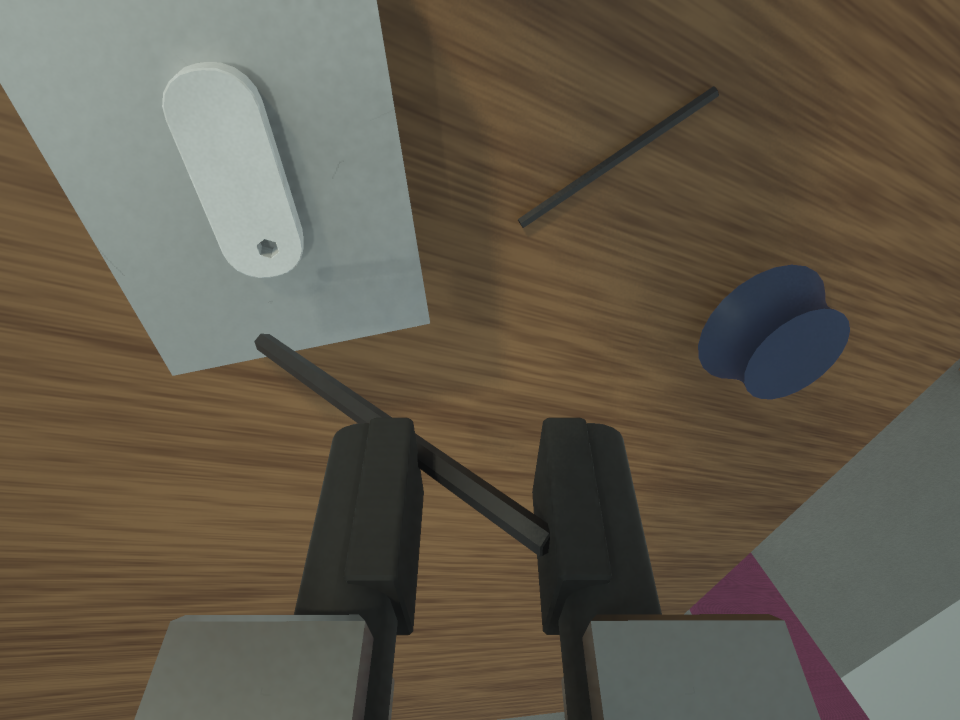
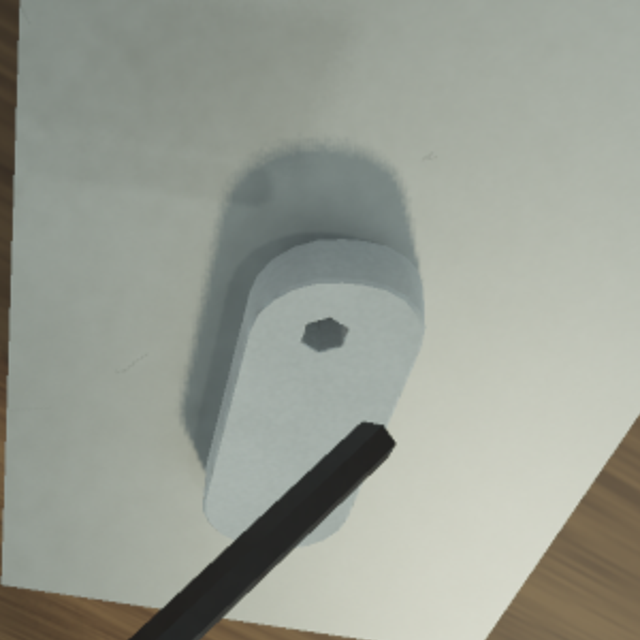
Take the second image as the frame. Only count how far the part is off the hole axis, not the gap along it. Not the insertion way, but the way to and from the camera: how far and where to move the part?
9 mm farther from the camera

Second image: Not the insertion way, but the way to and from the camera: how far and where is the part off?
9 mm too close to the camera

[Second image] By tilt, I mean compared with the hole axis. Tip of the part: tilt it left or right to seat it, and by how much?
Left by 33°

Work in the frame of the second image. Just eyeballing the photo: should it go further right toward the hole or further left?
It should go further left.
